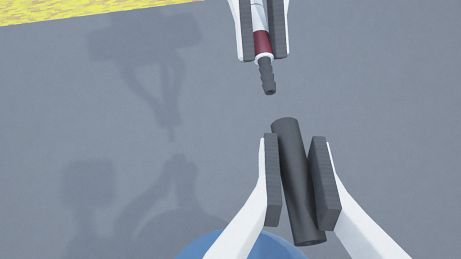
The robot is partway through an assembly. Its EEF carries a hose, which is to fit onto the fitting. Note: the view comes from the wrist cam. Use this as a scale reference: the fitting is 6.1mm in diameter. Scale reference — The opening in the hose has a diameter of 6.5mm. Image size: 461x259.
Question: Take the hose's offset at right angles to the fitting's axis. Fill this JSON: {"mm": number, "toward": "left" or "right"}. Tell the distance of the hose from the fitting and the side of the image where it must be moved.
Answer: {"mm": 3, "toward": "left"}
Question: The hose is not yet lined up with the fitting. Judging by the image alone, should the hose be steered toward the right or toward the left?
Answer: Toward the left
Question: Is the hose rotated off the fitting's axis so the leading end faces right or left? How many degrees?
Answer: 0.6° left
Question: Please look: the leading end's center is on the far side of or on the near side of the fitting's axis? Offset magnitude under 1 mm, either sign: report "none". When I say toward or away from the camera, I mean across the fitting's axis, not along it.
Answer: Far side
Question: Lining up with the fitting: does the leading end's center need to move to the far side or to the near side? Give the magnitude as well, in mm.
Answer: 4 mm to the near side
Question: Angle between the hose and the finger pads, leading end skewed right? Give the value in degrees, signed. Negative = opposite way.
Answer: -10.5
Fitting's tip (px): (270, 92)
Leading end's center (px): (284, 123)
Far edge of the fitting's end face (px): (271, 95)
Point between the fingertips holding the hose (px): (292, 145)
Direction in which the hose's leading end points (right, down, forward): [-0.11, -0.87, 0.48]
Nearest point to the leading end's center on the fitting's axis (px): (276, 121)
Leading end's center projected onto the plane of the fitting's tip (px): (278, 95)
